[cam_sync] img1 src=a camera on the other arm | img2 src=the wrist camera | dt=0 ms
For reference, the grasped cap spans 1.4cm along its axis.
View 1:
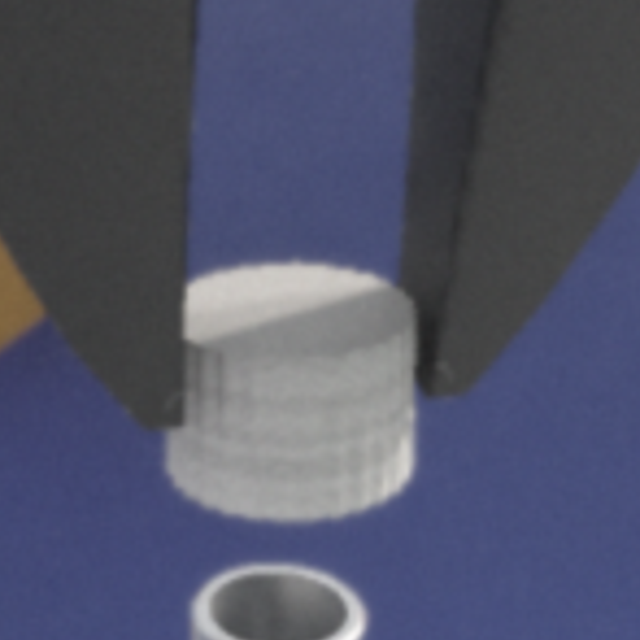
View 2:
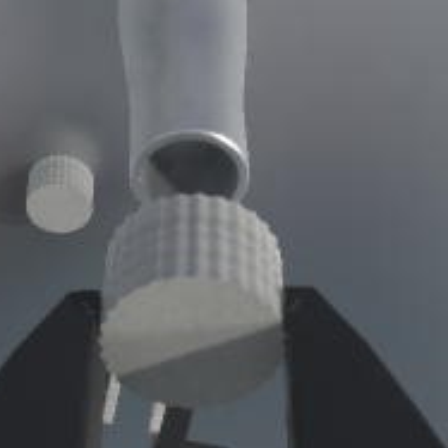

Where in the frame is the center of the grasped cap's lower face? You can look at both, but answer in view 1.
[289, 463]
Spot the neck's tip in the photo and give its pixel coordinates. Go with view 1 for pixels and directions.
[278, 609]
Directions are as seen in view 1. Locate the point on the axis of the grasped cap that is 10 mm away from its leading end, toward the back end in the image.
[289, 355]
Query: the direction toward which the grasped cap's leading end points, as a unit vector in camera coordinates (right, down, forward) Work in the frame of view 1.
[0.01, 0.87, 0.49]
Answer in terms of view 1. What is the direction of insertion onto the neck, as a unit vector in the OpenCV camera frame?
[-0.04, 0.85, 0.52]
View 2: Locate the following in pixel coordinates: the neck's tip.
[189, 179]
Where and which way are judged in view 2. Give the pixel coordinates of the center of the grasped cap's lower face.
[194, 262]
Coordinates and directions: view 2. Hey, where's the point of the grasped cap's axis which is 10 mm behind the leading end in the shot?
[193, 320]
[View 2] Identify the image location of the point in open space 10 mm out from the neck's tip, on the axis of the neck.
[192, 231]
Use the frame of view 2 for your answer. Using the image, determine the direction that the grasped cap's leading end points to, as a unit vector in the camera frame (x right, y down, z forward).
[-0.02, -0.67, 0.75]
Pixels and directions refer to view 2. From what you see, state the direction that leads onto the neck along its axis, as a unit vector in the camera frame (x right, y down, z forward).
[-0.06, -0.70, 0.71]
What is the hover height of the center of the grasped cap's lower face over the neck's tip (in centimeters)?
1.51 cm
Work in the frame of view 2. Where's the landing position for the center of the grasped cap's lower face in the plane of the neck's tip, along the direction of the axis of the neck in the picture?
[190, 181]
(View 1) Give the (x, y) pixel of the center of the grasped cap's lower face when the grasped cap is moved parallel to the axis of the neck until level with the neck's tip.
[280, 611]
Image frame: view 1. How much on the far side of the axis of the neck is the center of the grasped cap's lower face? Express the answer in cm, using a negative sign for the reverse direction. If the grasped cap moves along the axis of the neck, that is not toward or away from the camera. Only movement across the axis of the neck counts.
-0.03
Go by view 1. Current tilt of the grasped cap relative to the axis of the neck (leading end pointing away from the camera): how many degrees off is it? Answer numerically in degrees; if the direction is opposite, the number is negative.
-2.0
